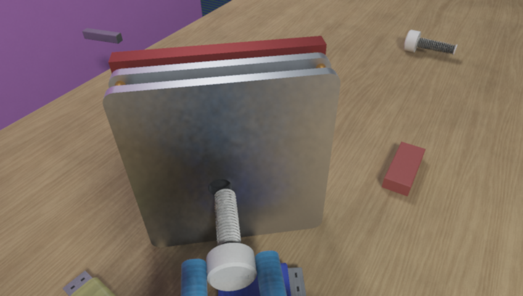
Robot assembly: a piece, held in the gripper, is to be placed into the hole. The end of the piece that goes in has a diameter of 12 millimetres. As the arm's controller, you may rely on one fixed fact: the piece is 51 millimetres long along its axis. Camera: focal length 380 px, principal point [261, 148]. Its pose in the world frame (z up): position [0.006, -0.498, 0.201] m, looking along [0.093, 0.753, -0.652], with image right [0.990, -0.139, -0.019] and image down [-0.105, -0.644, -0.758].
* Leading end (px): [224, 195]
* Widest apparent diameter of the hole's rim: 24 px
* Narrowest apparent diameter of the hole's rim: 17 px
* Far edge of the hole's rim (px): [220, 195]
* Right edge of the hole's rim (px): [232, 186]
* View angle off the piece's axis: 47 degrees
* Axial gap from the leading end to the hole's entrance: 0.2 cm
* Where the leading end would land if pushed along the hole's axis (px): [224, 193]
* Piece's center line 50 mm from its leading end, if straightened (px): [232, 276]

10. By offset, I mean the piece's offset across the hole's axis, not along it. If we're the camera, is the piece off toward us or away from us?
away from us

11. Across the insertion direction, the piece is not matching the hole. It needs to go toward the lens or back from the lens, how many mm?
Toward the lens, 5 mm.

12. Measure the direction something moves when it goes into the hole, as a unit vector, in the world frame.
[0.00, 1.00, 0.00]

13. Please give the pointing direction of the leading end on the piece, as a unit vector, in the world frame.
[0.00, 1.00, 0.00]

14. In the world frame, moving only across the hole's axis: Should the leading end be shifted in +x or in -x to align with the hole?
-x

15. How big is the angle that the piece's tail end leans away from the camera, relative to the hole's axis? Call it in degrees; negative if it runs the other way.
0

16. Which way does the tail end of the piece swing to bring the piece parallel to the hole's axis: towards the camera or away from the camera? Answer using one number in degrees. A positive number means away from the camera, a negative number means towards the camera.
0

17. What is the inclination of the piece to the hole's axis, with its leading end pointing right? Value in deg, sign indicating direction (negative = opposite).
0

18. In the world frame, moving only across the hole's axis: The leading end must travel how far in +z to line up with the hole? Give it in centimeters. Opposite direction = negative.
+0.5
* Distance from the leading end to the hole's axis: 0.5 cm
